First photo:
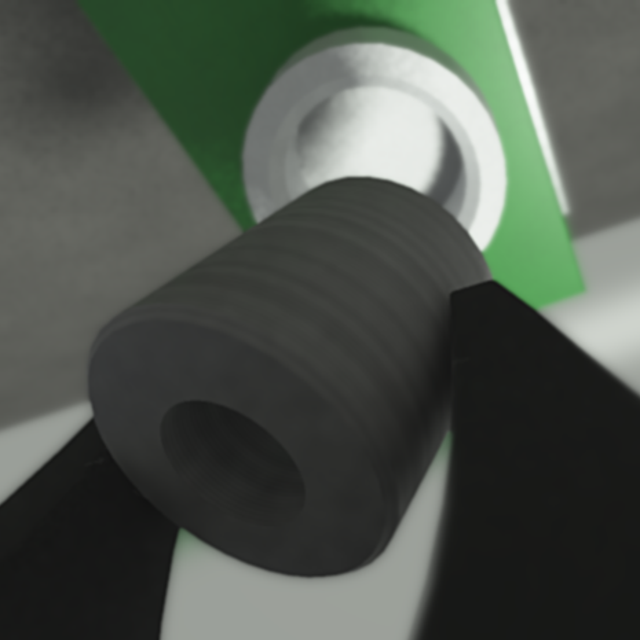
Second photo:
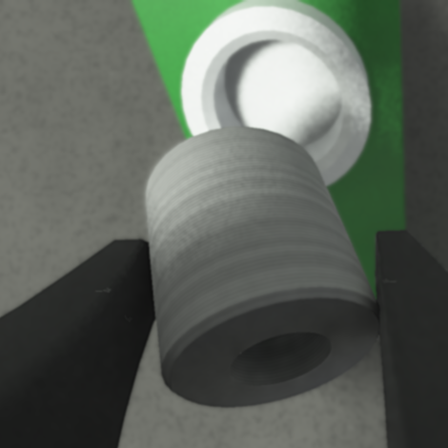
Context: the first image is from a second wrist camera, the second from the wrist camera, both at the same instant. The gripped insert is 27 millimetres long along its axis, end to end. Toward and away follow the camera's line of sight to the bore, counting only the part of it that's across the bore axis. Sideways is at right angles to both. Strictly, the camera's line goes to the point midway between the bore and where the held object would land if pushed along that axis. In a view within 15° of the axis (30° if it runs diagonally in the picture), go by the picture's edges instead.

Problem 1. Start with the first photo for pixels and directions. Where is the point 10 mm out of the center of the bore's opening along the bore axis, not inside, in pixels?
(372, 223)
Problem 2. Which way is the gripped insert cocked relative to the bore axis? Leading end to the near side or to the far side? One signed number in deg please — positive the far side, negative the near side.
+2
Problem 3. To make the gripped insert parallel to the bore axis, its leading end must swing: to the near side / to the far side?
Near side
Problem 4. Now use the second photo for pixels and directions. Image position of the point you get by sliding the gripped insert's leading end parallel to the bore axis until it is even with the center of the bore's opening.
(265, 119)
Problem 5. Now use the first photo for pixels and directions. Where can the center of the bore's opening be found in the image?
(376, 190)
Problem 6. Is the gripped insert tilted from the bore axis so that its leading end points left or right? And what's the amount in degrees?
21° right
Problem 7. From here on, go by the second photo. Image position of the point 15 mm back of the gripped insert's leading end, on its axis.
(260, 279)
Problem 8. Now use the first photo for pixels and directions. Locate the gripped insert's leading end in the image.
(380, 300)
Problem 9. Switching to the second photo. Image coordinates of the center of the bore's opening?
(278, 115)
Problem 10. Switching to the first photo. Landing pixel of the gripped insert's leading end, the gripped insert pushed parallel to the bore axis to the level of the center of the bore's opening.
(391, 179)
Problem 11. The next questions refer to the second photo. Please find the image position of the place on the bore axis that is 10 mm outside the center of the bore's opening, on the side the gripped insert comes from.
(272, 137)
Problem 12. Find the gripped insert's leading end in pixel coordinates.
(240, 202)
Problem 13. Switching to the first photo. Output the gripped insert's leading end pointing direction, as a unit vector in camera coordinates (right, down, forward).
[0.33, -0.59, 0.74]
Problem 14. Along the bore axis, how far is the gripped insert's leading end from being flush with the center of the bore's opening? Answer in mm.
30.6 mm
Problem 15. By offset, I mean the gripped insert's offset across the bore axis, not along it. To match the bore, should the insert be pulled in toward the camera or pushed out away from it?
Pushed out
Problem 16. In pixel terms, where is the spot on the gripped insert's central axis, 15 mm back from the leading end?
(312, 376)
